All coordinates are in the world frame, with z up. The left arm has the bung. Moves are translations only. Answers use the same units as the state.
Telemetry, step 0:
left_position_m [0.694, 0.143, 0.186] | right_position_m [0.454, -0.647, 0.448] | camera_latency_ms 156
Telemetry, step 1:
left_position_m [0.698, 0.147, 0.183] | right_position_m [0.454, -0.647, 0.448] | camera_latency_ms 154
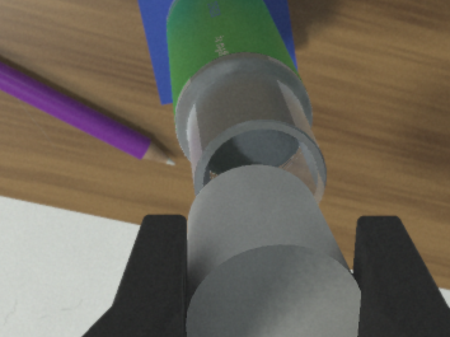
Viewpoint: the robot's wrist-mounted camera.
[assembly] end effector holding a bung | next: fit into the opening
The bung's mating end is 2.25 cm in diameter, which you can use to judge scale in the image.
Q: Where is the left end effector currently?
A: [0.698, 0.147, 0.183]
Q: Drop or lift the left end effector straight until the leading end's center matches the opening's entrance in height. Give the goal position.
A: [0.698, 0.147, 0.149]
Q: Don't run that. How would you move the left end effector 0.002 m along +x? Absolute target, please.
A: [0.700, 0.147, 0.183]
